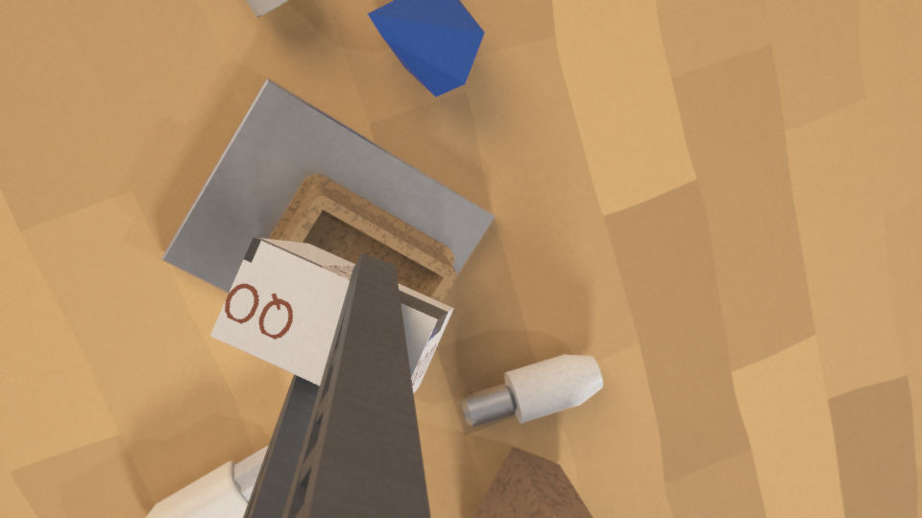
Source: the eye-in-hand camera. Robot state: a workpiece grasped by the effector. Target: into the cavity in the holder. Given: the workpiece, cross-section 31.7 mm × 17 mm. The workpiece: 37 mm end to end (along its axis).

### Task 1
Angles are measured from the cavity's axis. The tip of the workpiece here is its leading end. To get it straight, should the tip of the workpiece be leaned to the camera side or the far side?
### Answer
Lean it 22° to the camera side.
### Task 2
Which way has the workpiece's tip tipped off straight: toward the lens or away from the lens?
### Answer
Away from the lens, by 22°.
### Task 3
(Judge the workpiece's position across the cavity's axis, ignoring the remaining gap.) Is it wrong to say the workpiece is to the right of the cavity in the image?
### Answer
Yes
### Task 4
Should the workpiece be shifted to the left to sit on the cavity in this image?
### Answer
No
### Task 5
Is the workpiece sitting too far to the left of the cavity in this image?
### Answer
Yes
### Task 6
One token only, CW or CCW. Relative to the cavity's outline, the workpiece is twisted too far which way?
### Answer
CCW
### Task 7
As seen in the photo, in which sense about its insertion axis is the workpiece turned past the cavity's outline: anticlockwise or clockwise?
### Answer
anticlockwise
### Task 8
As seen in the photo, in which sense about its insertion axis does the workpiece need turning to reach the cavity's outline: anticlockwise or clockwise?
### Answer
clockwise
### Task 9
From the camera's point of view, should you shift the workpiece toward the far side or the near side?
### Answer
The far side
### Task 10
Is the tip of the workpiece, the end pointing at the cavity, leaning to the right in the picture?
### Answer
Yes
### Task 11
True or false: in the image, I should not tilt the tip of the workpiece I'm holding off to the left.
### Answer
False
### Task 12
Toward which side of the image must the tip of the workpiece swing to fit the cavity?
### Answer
Left
